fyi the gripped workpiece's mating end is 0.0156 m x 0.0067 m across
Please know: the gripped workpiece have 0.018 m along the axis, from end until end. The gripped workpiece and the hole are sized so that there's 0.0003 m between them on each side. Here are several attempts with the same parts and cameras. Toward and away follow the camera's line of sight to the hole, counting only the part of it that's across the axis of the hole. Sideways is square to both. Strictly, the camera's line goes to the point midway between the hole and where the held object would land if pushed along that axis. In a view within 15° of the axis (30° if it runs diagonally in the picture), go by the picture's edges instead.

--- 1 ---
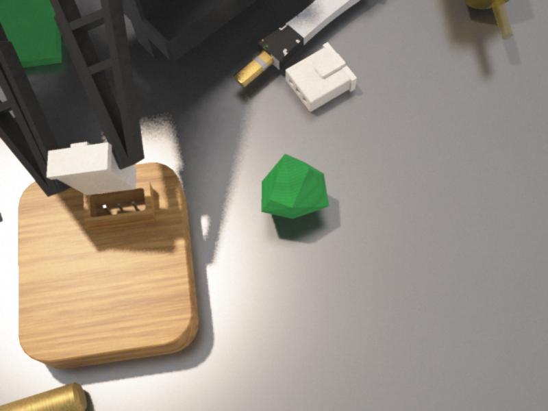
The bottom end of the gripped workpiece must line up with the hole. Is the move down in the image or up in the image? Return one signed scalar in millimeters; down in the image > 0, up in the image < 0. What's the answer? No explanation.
2
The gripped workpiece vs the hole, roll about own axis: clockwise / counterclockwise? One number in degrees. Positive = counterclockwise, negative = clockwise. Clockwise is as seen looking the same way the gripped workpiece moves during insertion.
-6.9
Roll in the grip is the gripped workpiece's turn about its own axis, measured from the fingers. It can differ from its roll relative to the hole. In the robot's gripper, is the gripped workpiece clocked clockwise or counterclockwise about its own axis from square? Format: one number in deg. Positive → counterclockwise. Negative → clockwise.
-13.5
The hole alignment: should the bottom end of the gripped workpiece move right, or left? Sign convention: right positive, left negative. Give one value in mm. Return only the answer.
-1
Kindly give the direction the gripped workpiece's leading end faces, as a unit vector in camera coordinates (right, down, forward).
[0.26, 0.27, 0.93]
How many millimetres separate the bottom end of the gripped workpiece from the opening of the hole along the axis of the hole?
10 mm

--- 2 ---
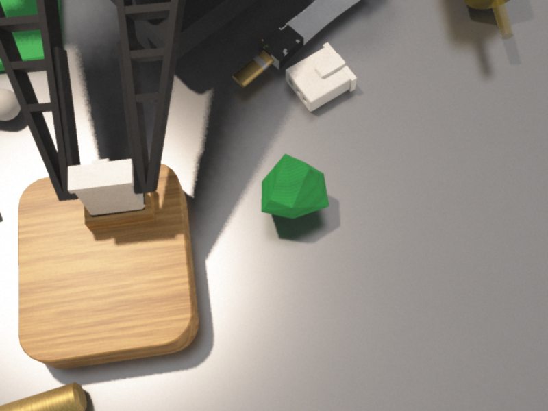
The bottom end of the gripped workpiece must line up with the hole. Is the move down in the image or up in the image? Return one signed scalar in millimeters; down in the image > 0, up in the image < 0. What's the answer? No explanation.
0
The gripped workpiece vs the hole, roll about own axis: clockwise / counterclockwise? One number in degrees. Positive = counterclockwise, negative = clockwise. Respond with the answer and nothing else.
-1.6
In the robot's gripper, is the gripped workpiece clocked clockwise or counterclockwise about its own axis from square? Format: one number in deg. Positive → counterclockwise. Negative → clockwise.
2.0
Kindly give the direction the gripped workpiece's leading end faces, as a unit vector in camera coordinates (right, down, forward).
[0.05, 0.41, 0.91]
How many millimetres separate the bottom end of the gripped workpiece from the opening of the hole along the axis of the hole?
0 mm

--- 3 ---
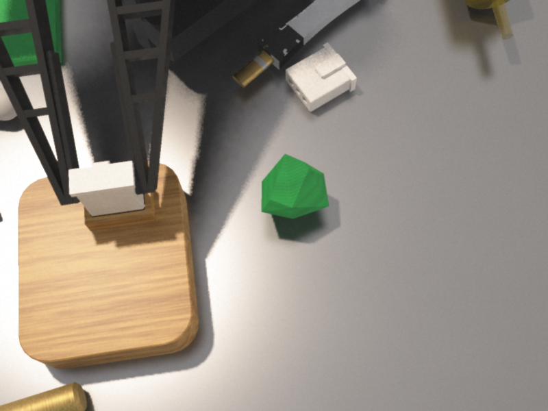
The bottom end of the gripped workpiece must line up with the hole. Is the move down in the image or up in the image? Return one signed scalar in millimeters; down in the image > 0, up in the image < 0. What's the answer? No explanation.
0
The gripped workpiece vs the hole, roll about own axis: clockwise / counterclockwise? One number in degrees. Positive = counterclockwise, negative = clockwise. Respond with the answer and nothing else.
0.0
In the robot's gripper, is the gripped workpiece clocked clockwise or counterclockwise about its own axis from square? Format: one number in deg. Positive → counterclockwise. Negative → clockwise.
0.0
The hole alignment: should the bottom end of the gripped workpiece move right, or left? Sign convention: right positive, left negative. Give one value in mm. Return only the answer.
0
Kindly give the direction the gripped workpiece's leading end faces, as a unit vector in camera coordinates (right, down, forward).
[0.03, 0.37, 0.93]
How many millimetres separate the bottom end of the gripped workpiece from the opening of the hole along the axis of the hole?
0 mm

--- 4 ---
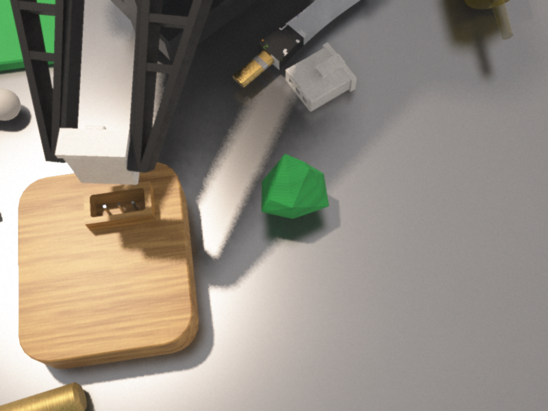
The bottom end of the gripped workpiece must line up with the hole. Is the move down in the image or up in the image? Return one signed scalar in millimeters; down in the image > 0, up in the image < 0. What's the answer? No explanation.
1
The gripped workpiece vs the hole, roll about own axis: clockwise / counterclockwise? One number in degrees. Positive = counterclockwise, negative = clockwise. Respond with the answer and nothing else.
-10.9
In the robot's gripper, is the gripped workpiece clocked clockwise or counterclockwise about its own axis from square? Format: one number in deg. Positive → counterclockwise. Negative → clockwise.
4.9
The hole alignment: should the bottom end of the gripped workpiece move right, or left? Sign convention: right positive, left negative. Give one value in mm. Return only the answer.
-3
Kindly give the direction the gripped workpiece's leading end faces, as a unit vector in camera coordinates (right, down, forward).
[0.03, 0.37, 0.93]
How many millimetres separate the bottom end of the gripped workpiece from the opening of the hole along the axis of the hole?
19 mm

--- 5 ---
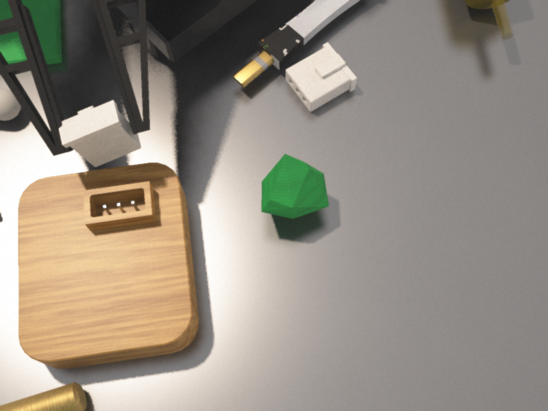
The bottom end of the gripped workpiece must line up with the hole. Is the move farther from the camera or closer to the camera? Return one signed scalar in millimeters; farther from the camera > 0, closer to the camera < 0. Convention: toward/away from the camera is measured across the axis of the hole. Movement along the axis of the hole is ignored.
-15
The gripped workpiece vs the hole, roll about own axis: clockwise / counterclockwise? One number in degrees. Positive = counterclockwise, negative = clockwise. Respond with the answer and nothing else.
9.9
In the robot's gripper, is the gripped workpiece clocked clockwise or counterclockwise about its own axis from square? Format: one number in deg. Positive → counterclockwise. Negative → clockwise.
-0.2
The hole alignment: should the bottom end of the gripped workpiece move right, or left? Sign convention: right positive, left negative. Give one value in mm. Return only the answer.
-8
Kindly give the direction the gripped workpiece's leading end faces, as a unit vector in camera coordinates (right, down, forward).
[0.22, 0.33, 0.92]
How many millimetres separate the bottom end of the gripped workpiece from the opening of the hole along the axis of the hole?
2 mm

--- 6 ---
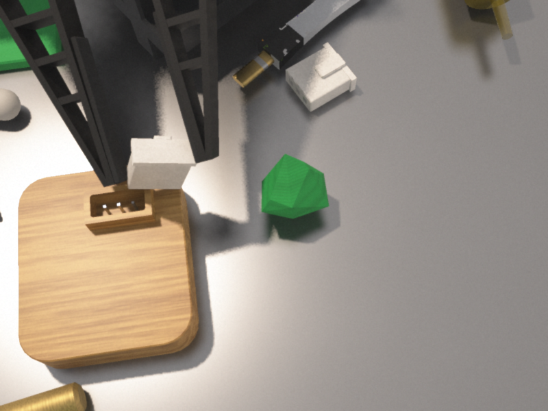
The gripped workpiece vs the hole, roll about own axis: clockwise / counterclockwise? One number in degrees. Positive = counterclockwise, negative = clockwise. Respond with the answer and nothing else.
0.0
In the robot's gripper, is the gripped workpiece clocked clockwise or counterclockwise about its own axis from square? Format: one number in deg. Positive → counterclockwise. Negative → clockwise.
-0.3
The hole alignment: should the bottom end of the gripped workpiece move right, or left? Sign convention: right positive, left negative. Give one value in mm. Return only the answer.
-13
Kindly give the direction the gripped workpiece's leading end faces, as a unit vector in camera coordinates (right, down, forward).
[-0.31, 0.39, 0.87]
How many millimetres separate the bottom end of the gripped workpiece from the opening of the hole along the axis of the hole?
3 mm

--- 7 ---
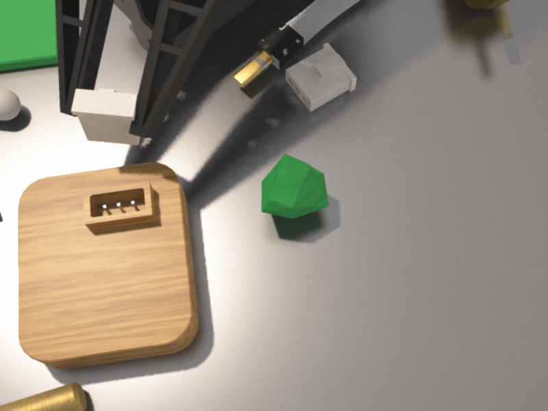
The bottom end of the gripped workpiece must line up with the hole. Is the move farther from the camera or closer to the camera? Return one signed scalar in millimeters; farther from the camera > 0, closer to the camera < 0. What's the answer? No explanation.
-20
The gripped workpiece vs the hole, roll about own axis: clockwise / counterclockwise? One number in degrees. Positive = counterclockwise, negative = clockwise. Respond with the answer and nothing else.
-12.3
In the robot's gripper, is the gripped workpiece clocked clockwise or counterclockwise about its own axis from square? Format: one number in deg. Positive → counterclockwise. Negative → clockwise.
15.1
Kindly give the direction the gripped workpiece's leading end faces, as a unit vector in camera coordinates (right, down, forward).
[-0.06, 0.38, 0.92]
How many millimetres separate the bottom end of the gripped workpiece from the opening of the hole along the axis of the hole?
2 mm

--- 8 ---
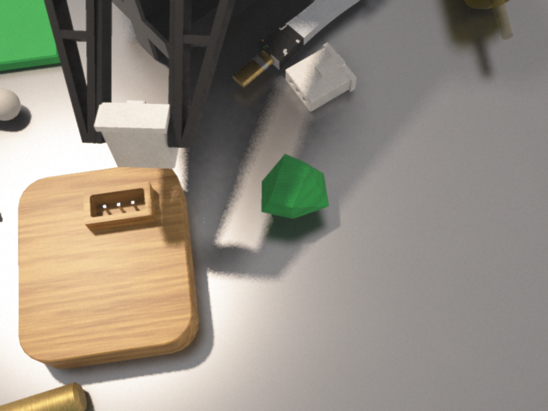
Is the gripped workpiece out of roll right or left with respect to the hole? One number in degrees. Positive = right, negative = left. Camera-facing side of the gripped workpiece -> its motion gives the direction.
-12.0
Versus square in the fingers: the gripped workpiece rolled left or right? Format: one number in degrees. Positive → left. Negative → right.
0.1
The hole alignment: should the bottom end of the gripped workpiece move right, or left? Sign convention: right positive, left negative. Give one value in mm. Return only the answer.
-13
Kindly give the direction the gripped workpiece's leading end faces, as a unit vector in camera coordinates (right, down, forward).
[0.05, 0.50, 0.86]
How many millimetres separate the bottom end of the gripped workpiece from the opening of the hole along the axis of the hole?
23 mm
